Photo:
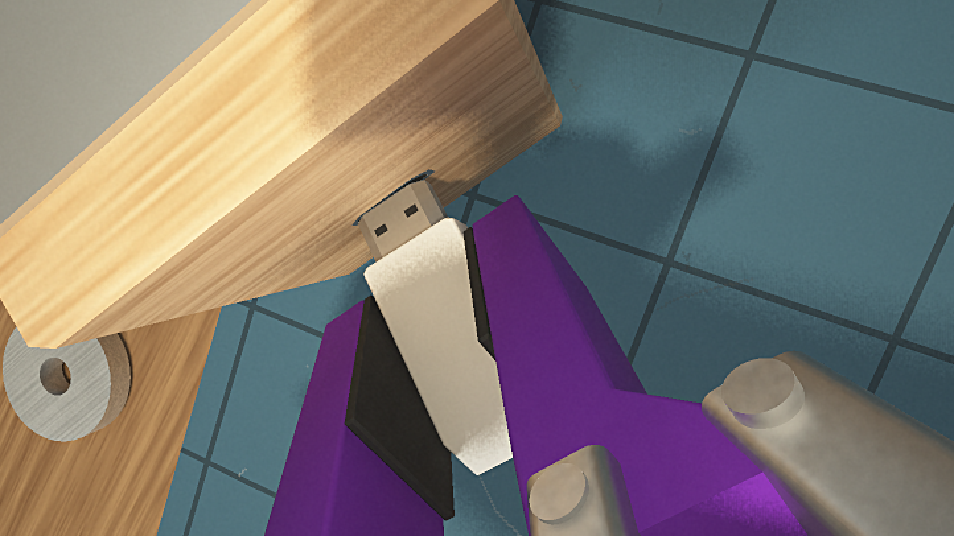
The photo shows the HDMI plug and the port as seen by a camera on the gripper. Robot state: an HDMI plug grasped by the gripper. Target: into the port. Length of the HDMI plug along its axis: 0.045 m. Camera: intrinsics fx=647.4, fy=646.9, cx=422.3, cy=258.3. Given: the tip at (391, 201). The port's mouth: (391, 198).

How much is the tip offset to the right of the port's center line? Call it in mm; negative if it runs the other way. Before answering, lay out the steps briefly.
Tip at (391, 201), port at (391, 198)
Gap along the axis ≈ 0.8 mm
Pushed straight in, it lands at (388, 197)
Its miss has a component of 2.3 px to the left
Scale that way ≈ 5.87 px/mm
Offset = 2.3 / 5.87 = 0.4 mm
Answer: -0.4

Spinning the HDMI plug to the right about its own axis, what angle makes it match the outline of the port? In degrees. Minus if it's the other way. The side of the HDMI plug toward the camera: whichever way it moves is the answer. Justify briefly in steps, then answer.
Across its tip, its midline runs from (358, 223) to (424, 179)
Matched to the port, that would run from (358, 223) to (425, 179)
So it's rolled about 0°
Answer: 0

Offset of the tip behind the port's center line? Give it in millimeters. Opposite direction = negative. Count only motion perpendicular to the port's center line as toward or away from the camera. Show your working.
Tip at (391, 201), port at (391, 198)
Gap along the axis ≈ 0.8 mm
Pushed straight in, it lands at (388, 197)
Its miss has a component of 1.6 px toward the viewer
Scale that way ≈ 1.14 px/mm
Offset = 1.6 / 1.14 = 1.4 mm
Answer: -1.4

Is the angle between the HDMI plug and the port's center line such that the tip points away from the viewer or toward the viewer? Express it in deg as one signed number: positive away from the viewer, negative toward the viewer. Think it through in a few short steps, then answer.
If it were straight, the HDMI plug would be seen about 79° from end-on
It's seen about 67° from end-on
Its rear end leans 79 - 67 = 12° toward the viewer, so its tip points away from the viewer
Answer: 12
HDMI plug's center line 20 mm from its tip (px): (443, 305)
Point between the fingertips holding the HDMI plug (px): (454, 308)
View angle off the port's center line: 79°
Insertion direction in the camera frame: [-0.54, -0.83, 0.09]
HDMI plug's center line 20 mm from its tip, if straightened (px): (456, 301)
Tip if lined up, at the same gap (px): (393, 202)
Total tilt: 14°
